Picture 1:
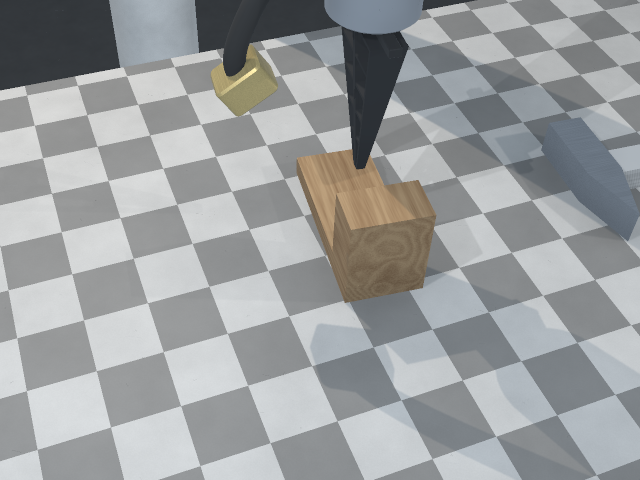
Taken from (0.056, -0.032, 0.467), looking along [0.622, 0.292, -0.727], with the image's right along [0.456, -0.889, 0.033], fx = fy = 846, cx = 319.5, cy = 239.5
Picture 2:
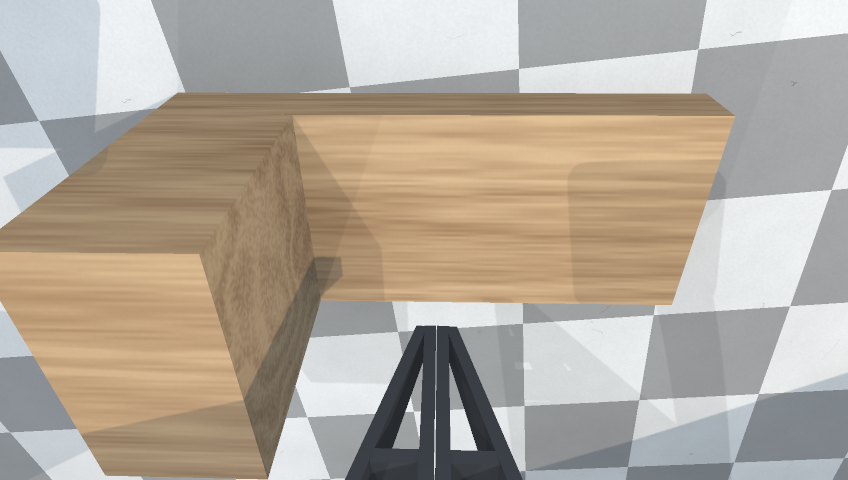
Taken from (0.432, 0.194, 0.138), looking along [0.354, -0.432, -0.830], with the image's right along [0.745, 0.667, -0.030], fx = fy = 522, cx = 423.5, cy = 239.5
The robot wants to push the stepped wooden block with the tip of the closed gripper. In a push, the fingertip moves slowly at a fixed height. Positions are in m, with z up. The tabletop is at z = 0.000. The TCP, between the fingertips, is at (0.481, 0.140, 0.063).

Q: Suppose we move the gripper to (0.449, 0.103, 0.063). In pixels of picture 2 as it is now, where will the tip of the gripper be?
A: (199, 352)

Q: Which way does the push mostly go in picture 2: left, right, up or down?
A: left

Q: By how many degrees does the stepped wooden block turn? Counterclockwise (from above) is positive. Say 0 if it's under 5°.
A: 0

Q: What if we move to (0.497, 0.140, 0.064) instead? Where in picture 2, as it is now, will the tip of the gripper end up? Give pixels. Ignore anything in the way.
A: (494, 378)

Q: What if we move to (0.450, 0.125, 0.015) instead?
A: (313, 177)

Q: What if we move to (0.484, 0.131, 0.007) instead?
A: (424, 222)

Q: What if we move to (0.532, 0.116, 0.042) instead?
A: (511, 417)

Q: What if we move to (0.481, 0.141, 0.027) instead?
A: (440, 233)

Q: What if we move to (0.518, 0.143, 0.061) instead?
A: (568, 403)

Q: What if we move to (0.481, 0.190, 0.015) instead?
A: (585, 74)
